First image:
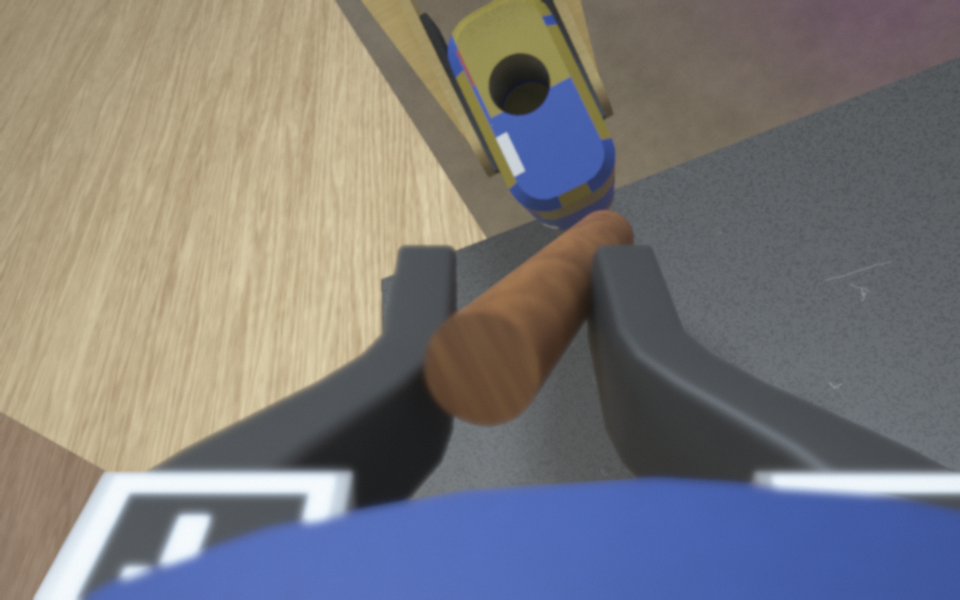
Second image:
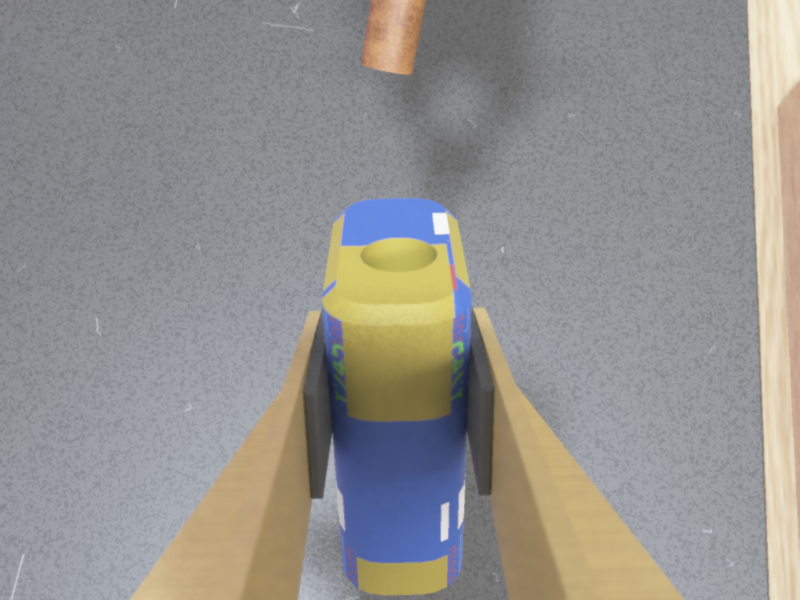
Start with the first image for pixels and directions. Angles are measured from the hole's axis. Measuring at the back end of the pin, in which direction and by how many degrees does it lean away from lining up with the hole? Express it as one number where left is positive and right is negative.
+7°
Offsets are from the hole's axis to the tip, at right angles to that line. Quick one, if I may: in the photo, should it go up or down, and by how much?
Up, 32.1 mm
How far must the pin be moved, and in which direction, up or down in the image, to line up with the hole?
32.1 mm up
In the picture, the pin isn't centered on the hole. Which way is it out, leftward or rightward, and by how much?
Rightward, 16.9 mm
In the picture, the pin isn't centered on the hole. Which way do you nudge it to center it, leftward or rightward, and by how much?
Leftward, 16.9 mm
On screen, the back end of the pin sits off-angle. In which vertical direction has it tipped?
Down
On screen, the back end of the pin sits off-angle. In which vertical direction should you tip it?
Up
